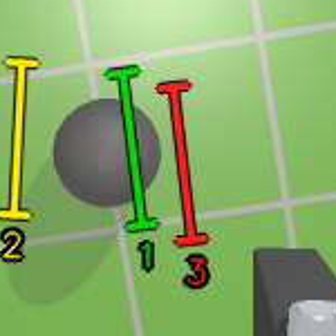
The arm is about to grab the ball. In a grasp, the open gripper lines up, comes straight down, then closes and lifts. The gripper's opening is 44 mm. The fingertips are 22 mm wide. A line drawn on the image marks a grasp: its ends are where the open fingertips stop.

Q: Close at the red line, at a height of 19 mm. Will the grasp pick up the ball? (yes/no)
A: no
